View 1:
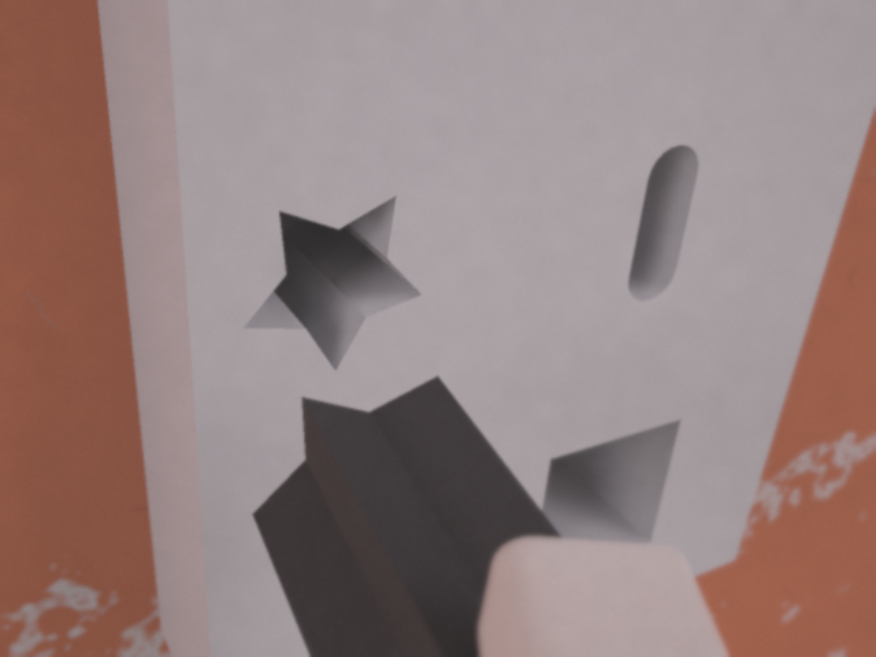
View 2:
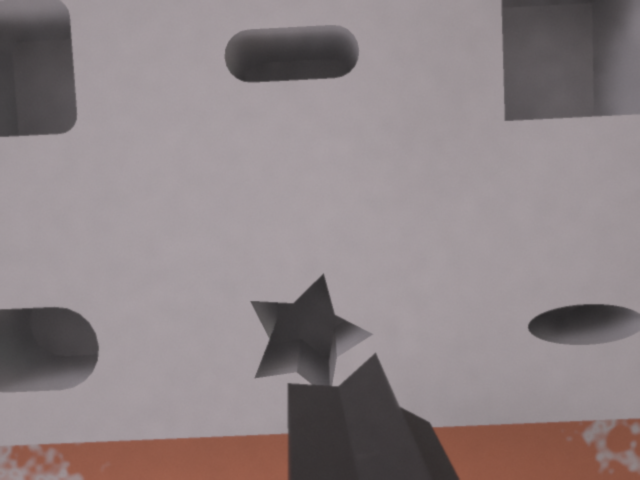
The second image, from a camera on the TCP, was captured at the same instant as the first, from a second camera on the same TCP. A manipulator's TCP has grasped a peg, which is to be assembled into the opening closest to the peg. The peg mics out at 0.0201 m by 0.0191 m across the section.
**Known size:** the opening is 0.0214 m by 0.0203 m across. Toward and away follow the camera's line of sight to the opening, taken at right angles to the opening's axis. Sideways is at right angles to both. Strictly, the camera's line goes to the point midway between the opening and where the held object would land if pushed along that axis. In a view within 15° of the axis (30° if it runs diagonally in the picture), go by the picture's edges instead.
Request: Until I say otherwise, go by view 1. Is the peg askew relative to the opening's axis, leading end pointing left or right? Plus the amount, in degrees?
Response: right, 6°
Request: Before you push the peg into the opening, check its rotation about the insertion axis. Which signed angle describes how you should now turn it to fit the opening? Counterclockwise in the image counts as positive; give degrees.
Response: +2°
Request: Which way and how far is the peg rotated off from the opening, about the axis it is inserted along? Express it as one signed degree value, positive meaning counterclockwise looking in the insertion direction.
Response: -2°
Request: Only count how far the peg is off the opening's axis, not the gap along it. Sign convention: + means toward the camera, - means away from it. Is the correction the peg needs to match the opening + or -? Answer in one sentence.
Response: The correction is +.
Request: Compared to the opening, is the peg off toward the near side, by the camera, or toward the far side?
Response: Toward the far side, 0.8 mm.
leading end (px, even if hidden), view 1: [358, 455]
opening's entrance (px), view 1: [337, 282]
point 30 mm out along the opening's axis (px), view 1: [486, 429]
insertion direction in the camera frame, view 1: [-0.49, -0.46, 0.74]
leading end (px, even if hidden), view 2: [351, 421]
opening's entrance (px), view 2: [306, 337]
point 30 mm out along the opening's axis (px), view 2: [299, 387]
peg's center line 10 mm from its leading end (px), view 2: [359, 454]
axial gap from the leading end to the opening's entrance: 21.3 mm
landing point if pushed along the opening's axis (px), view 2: [346, 379]
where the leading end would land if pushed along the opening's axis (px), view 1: [272, 346]
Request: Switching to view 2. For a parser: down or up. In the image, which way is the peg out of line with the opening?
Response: down
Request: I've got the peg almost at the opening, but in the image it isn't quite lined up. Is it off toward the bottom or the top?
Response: bottom
